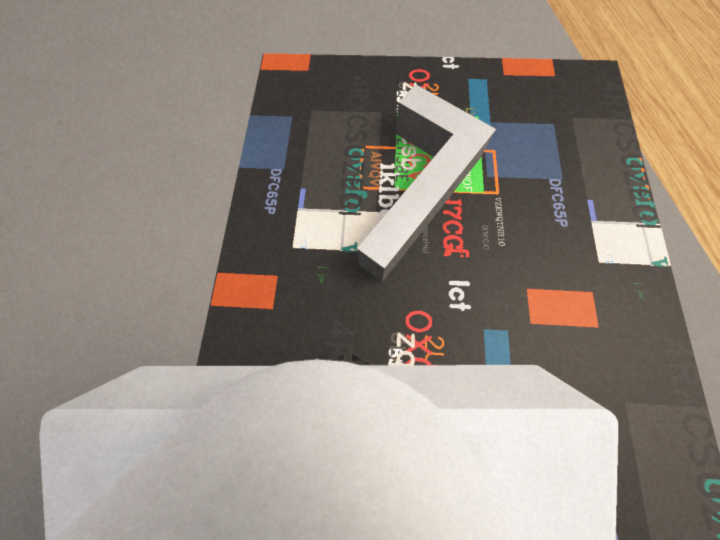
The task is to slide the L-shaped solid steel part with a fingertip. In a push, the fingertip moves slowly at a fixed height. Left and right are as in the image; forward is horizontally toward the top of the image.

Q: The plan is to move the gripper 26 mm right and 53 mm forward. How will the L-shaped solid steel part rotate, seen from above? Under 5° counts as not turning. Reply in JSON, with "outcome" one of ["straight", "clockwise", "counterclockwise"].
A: {"outcome": "straight"}

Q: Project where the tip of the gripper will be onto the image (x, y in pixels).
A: (395, 263)
